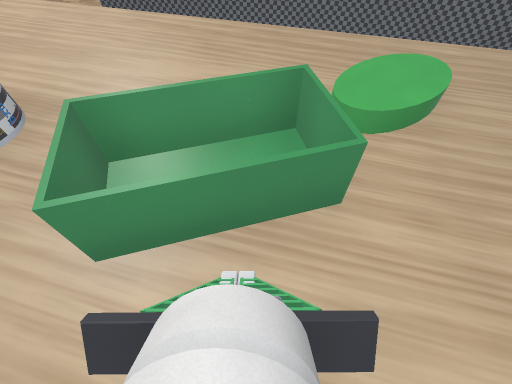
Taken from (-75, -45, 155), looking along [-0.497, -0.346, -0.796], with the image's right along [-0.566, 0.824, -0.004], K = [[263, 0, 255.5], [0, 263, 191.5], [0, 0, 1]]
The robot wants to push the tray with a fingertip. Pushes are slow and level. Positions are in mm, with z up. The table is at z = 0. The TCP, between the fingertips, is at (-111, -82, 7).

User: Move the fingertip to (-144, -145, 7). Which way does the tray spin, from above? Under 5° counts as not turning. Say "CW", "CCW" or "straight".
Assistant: CW

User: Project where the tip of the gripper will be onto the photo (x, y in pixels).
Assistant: (195, 191)

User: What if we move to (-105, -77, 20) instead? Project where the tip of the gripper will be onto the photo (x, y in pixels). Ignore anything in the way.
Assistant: (237, 286)

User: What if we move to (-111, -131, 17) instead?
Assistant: (173, 227)
